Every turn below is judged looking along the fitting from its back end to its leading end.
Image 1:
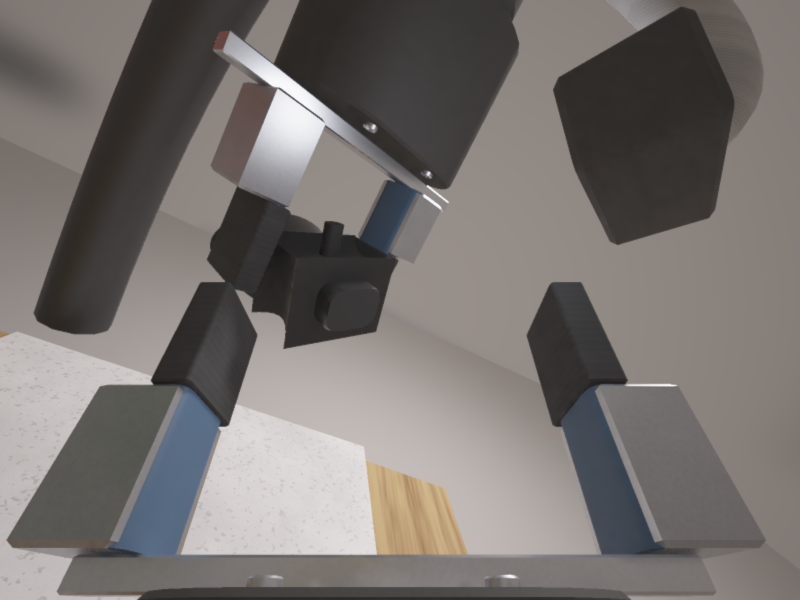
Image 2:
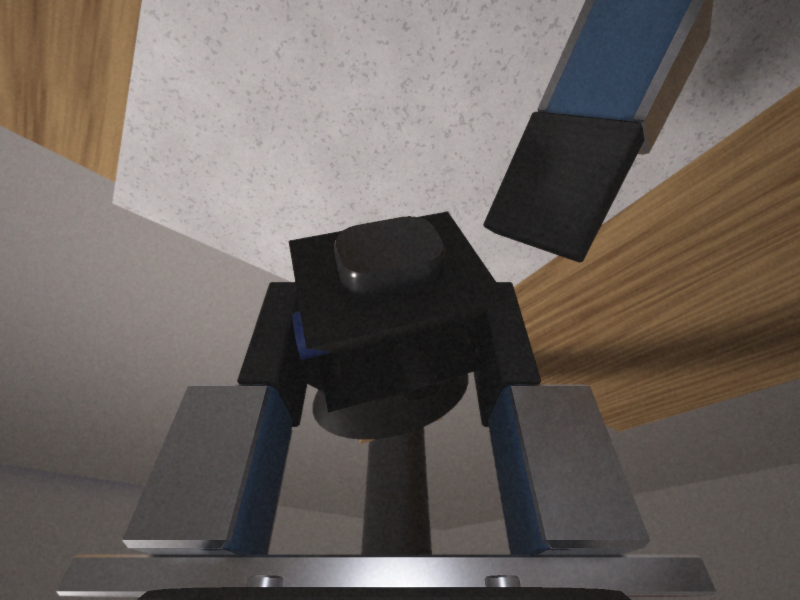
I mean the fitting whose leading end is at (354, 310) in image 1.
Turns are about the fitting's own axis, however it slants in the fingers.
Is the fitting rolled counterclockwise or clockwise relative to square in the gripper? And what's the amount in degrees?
Clockwise, 17 deg

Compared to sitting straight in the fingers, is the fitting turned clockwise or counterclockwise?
Clockwise
